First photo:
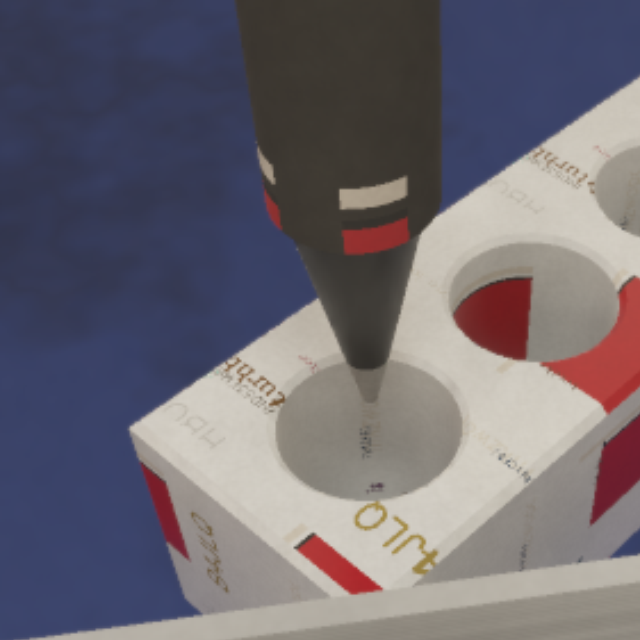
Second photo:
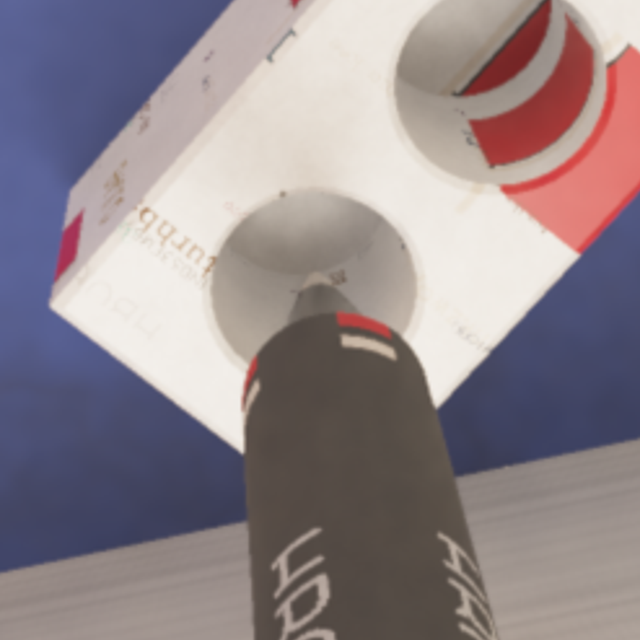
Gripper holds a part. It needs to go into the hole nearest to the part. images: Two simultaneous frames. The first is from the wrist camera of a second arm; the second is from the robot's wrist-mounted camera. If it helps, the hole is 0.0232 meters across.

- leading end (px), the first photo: [370, 397]
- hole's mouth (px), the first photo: [368, 421]
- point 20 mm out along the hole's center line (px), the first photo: [359, 301]
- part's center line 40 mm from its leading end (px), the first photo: [348, 115]
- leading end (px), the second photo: [316, 279]
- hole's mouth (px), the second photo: [314, 293]
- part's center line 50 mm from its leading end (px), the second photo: [351, 497]
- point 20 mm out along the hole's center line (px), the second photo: [326, 368]
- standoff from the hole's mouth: 2 mm
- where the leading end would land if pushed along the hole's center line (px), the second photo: [315, 273]
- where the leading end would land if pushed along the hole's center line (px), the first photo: [371, 407]

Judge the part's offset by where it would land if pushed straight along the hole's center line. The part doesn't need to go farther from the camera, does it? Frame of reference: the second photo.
Yes, it does.

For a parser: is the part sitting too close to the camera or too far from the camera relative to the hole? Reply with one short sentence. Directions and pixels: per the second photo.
It is too close to the camera.

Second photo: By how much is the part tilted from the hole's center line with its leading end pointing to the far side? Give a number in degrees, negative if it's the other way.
0

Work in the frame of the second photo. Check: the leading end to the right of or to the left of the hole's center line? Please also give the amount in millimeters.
0 mm
